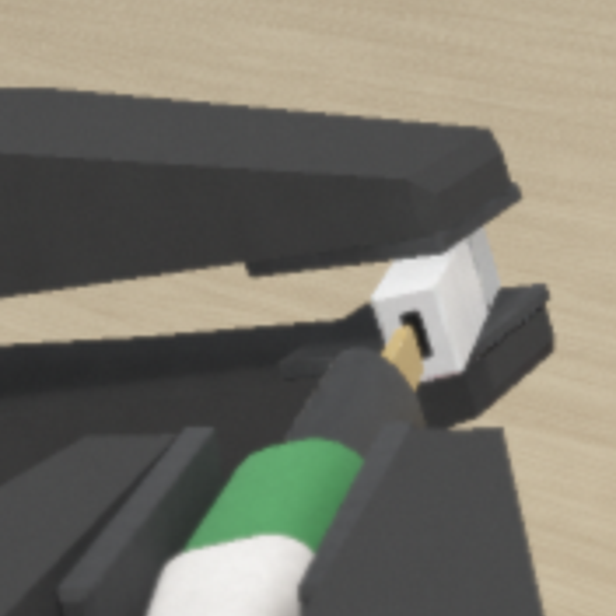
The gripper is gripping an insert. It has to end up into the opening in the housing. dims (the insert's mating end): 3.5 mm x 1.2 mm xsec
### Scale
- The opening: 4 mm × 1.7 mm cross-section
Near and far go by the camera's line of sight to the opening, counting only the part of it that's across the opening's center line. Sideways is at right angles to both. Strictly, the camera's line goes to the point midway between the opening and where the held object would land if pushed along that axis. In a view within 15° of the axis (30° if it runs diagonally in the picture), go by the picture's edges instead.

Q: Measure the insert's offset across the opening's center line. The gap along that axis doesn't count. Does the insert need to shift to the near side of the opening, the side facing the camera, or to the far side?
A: far

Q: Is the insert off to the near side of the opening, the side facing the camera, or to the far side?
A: near

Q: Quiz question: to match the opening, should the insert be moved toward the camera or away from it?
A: Away from it

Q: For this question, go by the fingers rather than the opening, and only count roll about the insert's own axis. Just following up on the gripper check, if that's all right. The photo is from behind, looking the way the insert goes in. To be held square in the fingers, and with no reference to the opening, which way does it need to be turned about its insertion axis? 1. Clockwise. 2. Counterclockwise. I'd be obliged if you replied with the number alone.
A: 1

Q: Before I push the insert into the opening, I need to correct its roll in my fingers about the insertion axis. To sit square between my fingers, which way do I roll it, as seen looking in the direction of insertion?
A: Clockwise
